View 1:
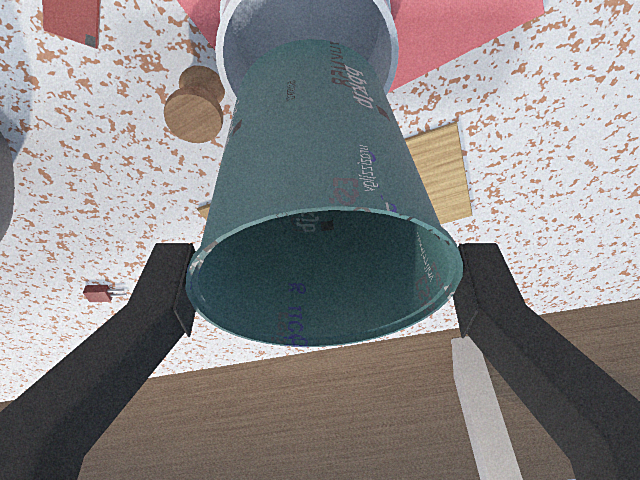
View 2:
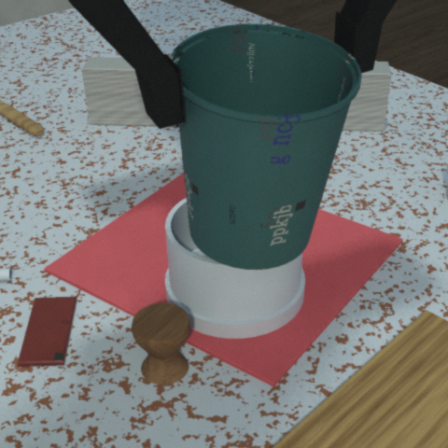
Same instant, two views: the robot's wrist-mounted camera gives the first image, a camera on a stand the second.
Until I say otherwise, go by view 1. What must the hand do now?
Swing the grasped object's back end 6° toward the viewer, pivoting on its leading end. Move the grasped object 13.0 mm toward the viewer. Then push it straight in.
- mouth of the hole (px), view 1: (308, 64)
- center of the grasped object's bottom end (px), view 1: (310, 109)
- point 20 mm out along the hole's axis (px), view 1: (309, 96)
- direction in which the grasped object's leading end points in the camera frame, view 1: [-0.06, -0.81, 0.59]
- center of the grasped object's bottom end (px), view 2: (249, 228)
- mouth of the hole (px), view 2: (234, 222)
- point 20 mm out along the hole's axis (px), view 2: (234, 181)
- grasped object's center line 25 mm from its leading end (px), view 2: (254, 177)
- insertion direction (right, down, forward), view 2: [0.01, 0.78, 0.63]
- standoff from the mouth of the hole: 4.9 mm
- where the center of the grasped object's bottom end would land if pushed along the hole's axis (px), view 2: (249, 238)
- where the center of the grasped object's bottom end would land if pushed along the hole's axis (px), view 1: (310, 101)
